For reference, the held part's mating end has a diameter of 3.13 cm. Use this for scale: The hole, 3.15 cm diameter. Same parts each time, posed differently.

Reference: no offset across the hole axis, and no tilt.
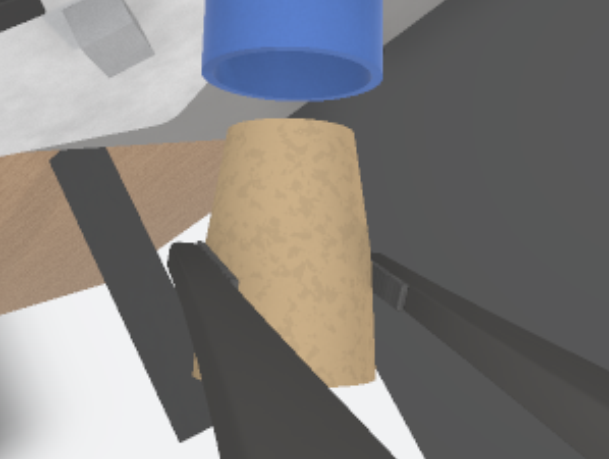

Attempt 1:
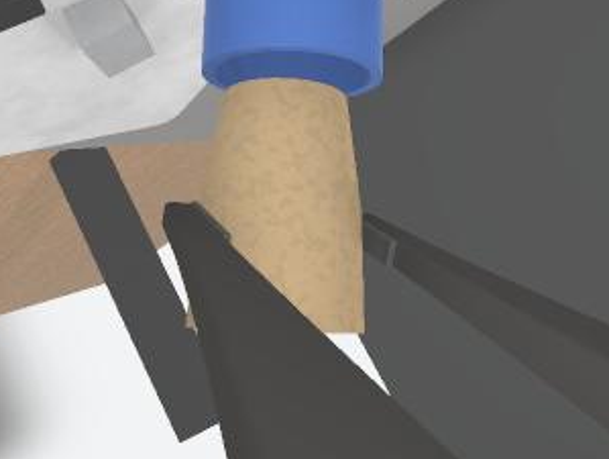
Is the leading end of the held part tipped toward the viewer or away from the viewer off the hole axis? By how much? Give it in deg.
2° away

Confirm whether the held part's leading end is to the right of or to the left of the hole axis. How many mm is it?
1.2 mm left

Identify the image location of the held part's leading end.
(285, 98)

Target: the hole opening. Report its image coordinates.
(292, 77)

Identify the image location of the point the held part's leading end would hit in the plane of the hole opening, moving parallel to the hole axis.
(286, 81)

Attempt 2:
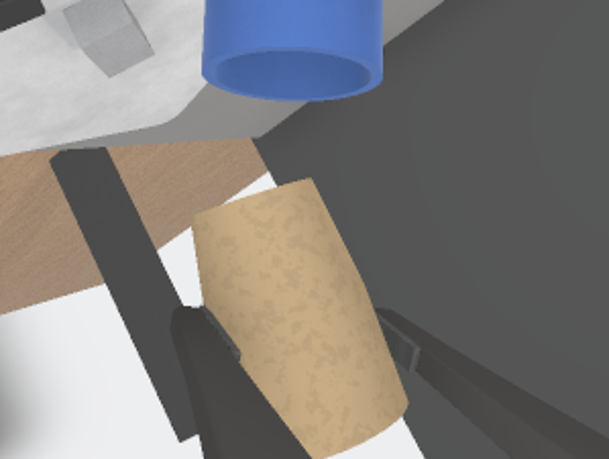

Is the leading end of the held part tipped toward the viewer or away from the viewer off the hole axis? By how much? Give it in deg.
5° toward

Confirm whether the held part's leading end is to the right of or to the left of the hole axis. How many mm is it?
7.3 mm left

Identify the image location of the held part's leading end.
(251, 197)

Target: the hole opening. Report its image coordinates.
(292, 77)

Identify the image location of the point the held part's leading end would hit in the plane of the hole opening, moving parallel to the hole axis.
(255, 79)

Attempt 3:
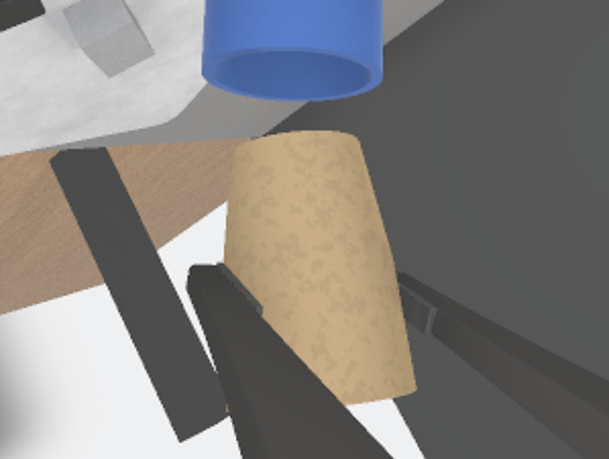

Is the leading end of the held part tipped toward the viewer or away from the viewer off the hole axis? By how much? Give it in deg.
4° away

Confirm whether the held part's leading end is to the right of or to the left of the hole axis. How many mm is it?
0.9 mm right

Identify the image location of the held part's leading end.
(295, 150)

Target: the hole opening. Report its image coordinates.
(292, 77)

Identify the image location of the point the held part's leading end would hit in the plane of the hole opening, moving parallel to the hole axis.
(297, 74)

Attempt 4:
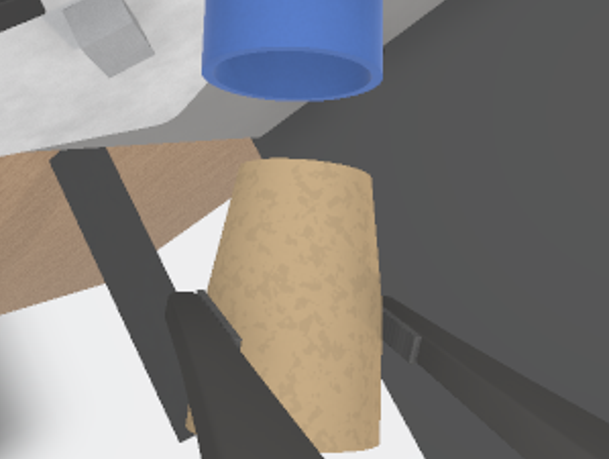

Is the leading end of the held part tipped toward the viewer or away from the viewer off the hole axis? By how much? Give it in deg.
2° away

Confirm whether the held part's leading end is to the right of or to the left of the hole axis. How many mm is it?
2.9 mm right

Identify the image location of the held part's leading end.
(305, 173)

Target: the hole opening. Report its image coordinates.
(292, 77)

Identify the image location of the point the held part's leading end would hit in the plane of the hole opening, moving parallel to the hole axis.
(307, 70)

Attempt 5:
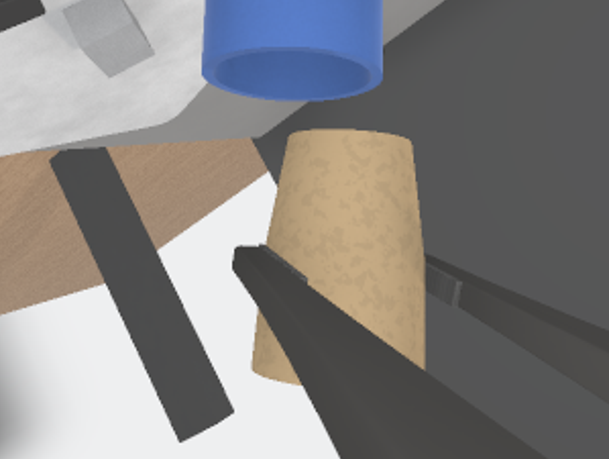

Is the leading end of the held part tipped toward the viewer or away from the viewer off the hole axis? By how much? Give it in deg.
3° toward

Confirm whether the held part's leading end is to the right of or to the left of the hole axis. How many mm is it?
11.8 mm right

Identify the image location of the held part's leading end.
(349, 140)

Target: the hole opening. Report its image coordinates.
(292, 77)

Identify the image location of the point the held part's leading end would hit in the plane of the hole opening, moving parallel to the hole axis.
(350, 85)

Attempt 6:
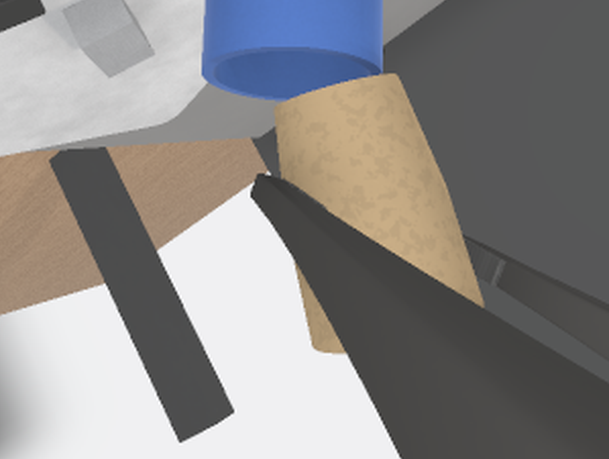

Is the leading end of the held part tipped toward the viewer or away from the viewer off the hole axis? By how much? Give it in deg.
9° toward

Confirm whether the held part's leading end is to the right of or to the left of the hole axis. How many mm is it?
8.6 mm right

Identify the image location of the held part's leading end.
(335, 92)

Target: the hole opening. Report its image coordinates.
(292, 77)

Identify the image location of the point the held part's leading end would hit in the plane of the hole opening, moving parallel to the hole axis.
(335, 73)

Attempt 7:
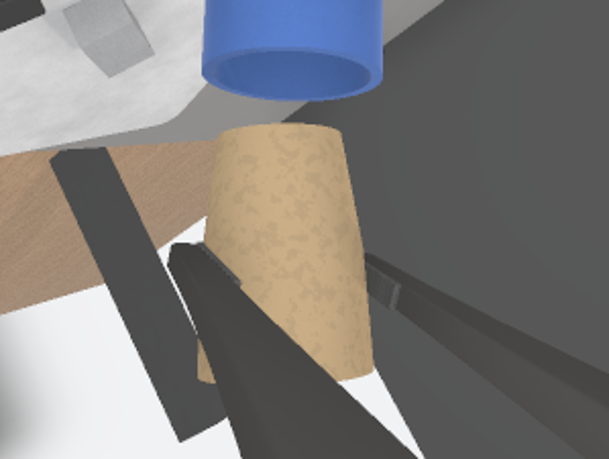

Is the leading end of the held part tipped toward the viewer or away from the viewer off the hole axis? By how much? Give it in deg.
1° toward

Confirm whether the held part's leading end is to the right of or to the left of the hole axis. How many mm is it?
2.3 mm left

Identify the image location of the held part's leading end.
(279, 136)

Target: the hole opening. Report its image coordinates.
(292, 77)

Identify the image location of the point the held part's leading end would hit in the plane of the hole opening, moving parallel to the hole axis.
(280, 82)
